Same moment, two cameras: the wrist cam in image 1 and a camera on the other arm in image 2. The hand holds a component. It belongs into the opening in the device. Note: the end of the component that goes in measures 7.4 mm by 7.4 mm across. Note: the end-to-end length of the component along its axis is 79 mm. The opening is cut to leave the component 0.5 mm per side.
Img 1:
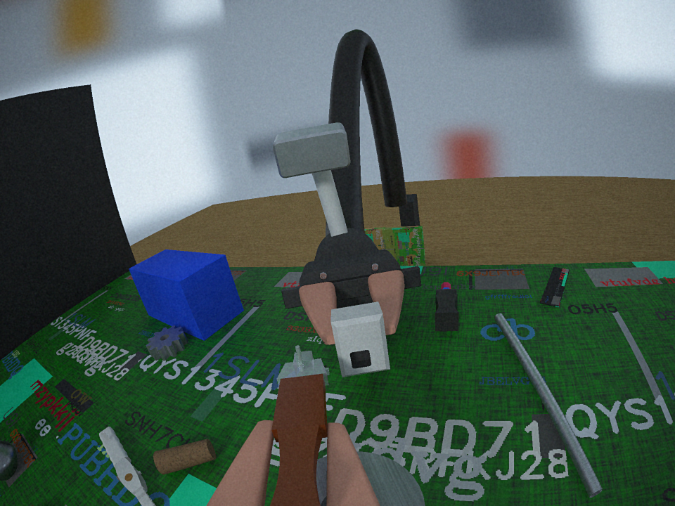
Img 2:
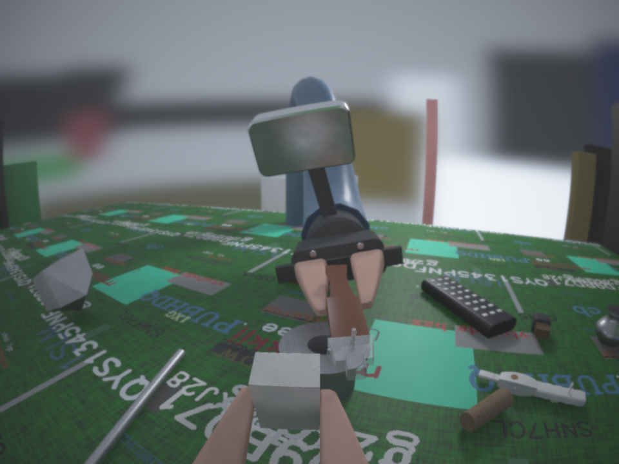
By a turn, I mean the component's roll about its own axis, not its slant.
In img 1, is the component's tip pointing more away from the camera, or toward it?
away

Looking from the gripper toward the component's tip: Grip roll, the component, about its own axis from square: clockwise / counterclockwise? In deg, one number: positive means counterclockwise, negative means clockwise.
+9
